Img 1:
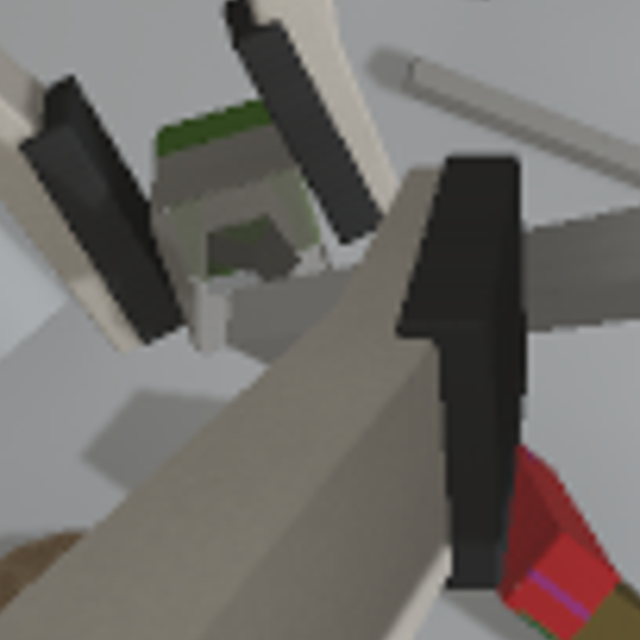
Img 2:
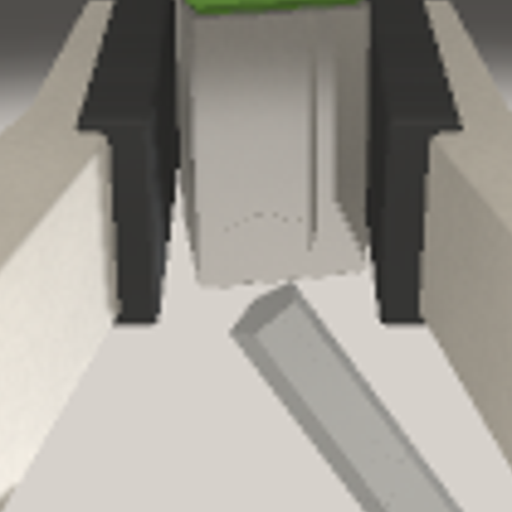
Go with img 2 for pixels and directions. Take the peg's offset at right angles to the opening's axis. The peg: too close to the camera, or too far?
Too far

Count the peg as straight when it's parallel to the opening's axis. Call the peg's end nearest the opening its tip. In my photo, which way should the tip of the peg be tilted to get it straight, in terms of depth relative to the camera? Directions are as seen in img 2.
Toward the camera

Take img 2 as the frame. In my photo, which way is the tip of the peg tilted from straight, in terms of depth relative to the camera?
Away from the camera

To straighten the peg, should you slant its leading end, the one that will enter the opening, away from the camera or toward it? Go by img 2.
toward

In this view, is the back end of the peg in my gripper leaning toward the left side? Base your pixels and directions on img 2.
No

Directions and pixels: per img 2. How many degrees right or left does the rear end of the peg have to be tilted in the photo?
33° left.

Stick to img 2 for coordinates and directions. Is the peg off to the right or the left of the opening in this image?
The left
